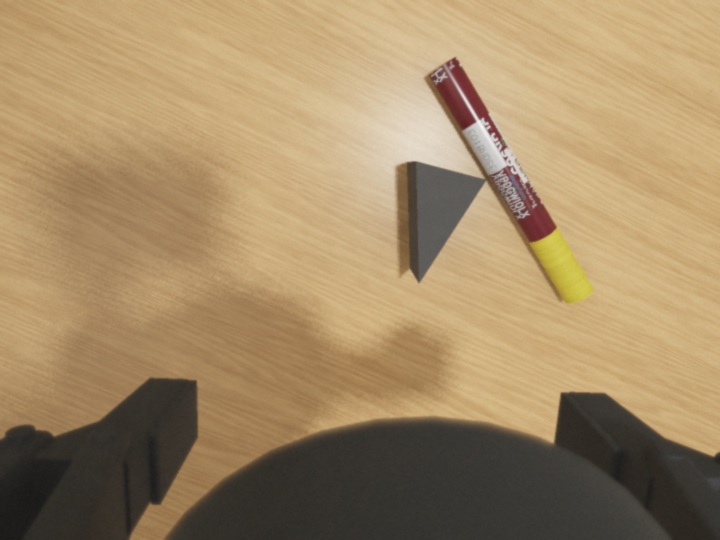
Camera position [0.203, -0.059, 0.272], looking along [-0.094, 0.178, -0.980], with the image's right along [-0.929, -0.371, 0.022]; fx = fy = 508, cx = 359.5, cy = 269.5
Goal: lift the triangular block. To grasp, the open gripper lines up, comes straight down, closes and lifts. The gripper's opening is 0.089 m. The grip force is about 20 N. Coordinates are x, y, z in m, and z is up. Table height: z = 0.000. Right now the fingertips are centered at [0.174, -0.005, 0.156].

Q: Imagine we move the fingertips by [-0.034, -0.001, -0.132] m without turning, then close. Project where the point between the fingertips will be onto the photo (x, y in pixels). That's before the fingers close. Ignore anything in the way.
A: [425, 310]

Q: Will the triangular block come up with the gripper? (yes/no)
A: no

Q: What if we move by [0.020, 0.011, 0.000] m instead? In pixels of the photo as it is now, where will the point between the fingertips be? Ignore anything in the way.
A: [287, 424]

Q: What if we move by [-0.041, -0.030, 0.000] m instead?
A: [580, 366]

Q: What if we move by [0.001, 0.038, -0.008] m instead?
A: [321, 518]
